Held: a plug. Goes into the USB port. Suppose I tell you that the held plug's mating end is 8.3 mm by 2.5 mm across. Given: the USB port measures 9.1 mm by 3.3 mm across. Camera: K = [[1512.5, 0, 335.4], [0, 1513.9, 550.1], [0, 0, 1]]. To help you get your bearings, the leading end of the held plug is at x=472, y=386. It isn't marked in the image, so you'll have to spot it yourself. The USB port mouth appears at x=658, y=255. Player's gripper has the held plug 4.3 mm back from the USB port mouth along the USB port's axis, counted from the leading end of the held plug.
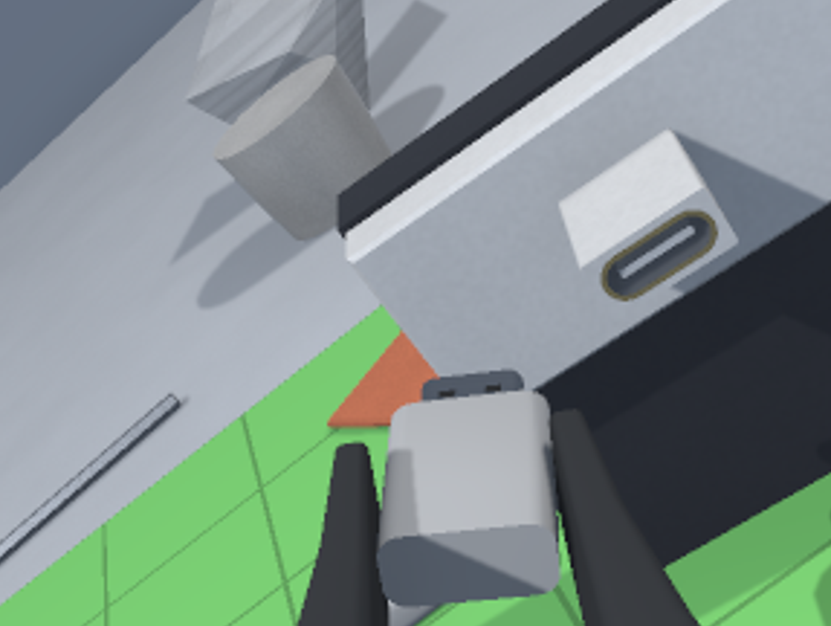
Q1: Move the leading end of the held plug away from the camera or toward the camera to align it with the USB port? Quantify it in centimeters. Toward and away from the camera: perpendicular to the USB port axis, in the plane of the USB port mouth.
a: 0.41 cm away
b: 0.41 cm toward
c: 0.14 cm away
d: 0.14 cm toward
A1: b
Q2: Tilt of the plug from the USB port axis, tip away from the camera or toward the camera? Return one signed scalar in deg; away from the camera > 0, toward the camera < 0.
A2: +1.7
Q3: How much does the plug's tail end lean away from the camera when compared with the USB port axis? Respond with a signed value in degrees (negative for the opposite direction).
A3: -1.7
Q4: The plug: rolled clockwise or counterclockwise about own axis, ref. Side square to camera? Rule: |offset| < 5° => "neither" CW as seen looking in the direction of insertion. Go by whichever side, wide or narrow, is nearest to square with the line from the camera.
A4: counterclockwise
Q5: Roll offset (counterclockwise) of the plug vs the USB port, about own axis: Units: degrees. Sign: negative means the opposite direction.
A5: -27.0
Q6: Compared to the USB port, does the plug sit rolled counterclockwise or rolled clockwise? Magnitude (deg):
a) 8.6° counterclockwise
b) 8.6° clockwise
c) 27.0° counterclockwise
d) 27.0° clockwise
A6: d
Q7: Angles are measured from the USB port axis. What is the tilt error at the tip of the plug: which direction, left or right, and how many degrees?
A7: Right, 4.4°
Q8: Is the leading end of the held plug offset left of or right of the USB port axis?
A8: left
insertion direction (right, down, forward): [0.00, -0.55, 0.84]
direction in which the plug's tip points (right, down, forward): [0.09, -0.55, 0.83]
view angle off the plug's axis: 26.9°
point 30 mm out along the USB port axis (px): x=741, y=439
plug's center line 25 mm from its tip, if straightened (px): x=499, y=556
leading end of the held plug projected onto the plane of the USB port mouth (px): x=468, y=362
